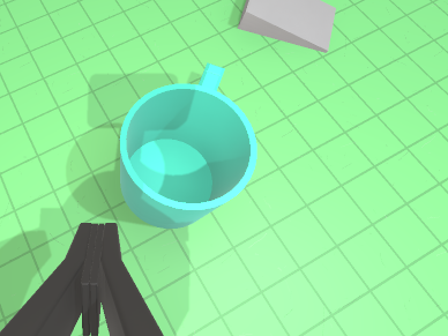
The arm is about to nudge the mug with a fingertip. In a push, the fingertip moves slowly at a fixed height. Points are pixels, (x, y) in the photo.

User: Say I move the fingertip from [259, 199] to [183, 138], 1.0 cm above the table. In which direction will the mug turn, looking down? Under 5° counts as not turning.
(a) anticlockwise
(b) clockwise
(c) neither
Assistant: a
